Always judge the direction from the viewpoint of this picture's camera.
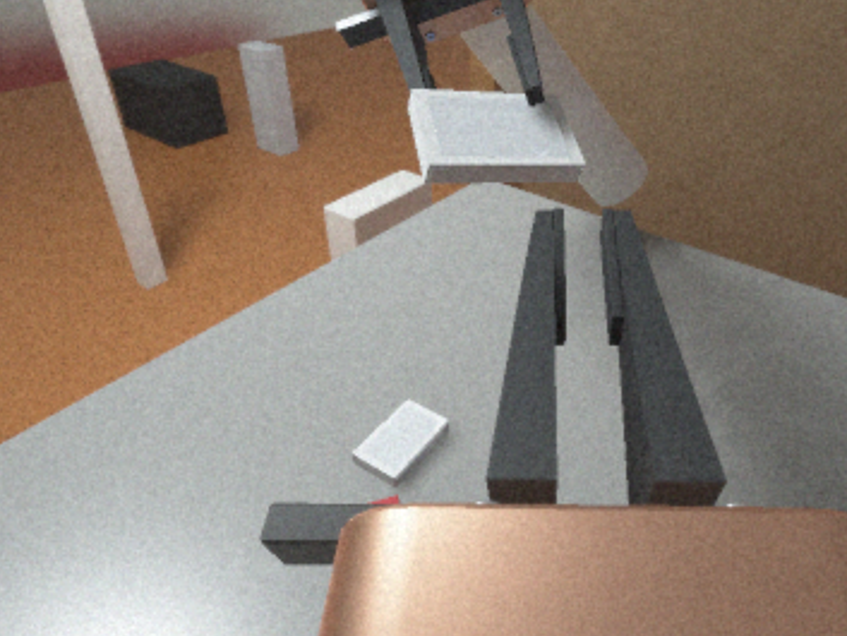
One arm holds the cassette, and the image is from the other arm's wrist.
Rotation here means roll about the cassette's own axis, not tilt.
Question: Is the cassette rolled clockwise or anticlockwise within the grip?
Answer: Clockwise
